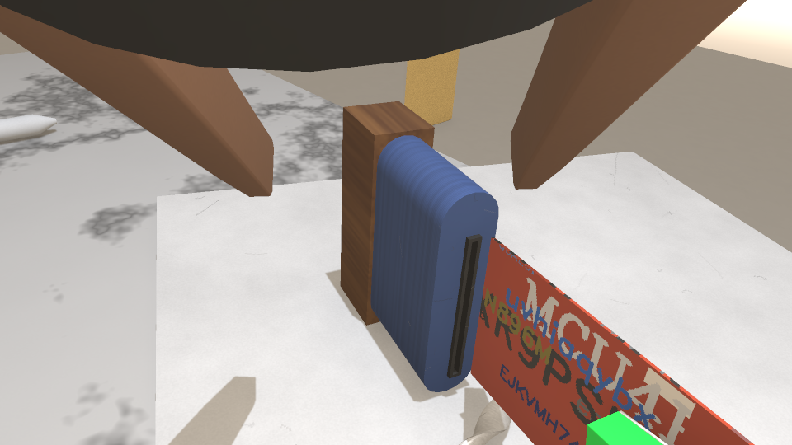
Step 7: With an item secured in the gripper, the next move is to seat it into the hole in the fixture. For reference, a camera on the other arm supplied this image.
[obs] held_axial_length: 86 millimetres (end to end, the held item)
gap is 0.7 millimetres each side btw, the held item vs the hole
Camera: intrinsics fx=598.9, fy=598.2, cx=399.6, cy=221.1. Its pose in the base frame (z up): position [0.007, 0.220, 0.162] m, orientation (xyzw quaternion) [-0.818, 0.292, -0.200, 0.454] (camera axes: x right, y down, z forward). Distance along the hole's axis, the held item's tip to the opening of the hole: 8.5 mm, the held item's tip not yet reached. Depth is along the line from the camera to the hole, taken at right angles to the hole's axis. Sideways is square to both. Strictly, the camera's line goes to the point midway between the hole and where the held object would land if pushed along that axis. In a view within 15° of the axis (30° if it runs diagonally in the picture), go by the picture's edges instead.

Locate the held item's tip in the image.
(480, 309)
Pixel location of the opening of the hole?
(464, 312)
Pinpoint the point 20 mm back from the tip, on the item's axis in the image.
(522, 350)
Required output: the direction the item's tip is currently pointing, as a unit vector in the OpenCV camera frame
[-0.50, -0.47, 0.73]
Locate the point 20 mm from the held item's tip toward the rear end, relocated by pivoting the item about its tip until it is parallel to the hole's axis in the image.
(519, 351)
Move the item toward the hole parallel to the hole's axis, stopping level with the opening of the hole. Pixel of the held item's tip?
(466, 294)
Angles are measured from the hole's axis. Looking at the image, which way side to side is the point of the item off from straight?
Left
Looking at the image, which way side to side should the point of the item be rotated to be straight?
Right
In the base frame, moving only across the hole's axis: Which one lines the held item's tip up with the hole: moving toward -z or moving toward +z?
-z
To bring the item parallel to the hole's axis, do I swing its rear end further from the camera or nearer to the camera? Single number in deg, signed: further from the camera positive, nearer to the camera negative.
-2.4
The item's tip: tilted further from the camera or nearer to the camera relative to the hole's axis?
Nearer
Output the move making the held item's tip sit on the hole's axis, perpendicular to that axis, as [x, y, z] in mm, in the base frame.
[0.4, -0.1, -7.7]
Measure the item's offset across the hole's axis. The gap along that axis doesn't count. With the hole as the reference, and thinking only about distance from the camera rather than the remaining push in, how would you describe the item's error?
Closer to the camera than the target
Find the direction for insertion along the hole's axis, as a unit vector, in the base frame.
[0.26, 0.97, 0.00]
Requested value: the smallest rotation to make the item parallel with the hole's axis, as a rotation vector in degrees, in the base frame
[0, 0, -4]
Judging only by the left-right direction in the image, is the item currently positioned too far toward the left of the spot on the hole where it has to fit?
No
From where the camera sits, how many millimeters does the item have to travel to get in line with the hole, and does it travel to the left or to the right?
4.4 mm, to the left
